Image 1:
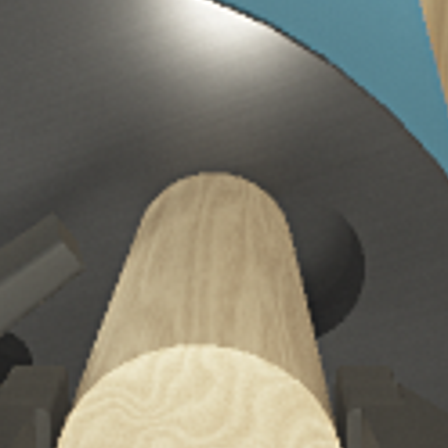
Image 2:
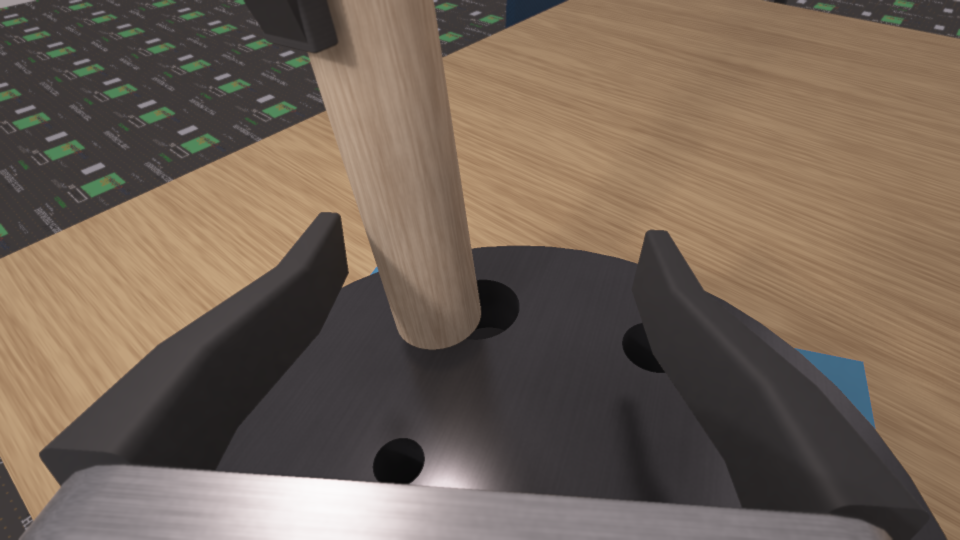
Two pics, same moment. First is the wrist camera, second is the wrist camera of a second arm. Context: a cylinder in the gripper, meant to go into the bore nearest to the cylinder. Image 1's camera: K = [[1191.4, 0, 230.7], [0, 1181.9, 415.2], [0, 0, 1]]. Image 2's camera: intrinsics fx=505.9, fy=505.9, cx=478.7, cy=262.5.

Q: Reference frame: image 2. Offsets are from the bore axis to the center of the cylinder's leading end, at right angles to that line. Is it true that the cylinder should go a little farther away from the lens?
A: Yes
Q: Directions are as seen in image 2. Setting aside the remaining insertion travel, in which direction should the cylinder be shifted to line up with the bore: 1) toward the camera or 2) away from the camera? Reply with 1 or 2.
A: 2
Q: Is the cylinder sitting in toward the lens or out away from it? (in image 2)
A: in
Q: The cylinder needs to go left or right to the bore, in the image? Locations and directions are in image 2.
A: Right
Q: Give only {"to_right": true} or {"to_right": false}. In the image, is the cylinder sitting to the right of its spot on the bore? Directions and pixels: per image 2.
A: {"to_right": false}
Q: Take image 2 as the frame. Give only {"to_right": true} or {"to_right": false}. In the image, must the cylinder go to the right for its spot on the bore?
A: {"to_right": true}
